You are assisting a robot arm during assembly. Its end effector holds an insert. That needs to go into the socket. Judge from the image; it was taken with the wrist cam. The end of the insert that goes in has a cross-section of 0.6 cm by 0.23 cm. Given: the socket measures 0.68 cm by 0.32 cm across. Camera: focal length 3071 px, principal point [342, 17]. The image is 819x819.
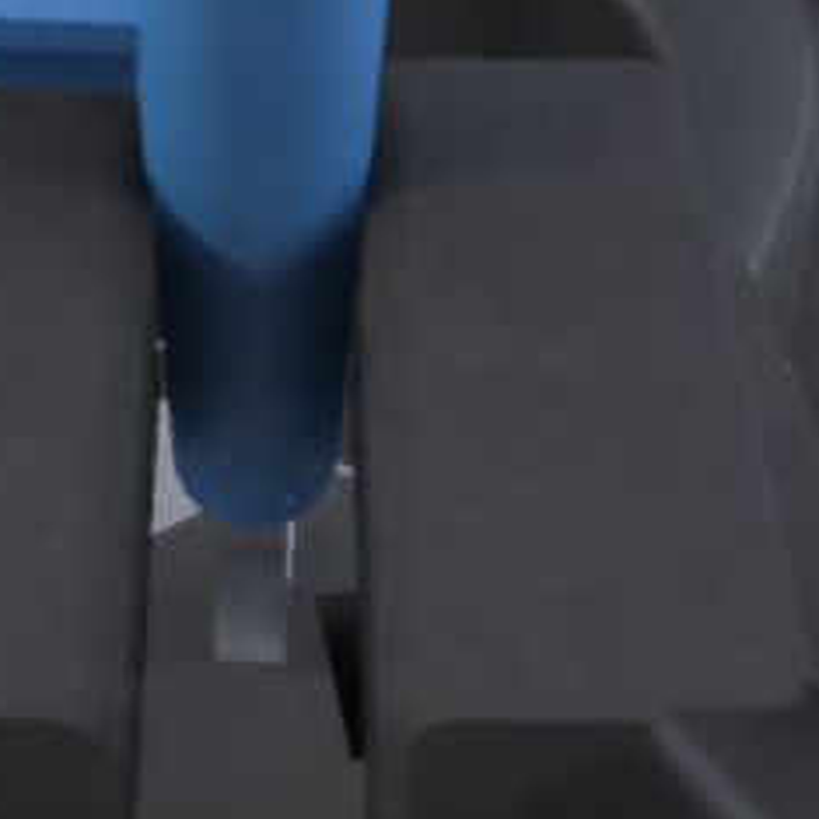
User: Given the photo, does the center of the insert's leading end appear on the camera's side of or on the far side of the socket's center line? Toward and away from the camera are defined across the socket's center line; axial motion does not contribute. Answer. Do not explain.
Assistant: far side
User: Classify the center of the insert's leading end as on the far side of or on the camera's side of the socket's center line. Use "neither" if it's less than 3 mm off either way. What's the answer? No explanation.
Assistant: neither
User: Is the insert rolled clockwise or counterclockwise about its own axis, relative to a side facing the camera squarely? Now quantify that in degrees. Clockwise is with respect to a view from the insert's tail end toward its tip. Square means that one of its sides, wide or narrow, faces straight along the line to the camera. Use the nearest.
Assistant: clockwise, 3 degrees
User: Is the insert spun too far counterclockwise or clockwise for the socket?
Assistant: Clockwise
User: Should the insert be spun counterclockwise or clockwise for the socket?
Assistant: Counterclockwise
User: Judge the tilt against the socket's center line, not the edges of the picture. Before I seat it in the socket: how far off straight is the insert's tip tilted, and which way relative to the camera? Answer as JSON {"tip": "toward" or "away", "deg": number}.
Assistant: {"tip": "away", "deg": 4}
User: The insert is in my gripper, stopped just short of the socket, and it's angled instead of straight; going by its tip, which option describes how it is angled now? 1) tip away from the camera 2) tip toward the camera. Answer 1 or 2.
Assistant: 1
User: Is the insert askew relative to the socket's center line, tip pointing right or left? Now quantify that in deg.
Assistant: 0 degrees
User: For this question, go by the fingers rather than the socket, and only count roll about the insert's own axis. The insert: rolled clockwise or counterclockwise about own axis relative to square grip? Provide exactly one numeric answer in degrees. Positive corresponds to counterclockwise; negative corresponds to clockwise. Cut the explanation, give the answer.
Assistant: -3
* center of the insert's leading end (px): [255, 589]
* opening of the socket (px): [377, 670]
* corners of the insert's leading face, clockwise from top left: [226, 514], [293, 517], [284, 667], [215, 664]
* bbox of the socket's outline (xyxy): [314, 584, 443, 760]
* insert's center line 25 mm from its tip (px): [258, 104]
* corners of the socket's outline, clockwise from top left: [314, 596], [402, 584], [443, 746], [351, 760]
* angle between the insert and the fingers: 73 degrees
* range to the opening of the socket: 10.7 cm
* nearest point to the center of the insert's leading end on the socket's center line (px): [378, 638]
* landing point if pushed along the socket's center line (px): [255, 621]
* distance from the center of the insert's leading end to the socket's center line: 5 mm
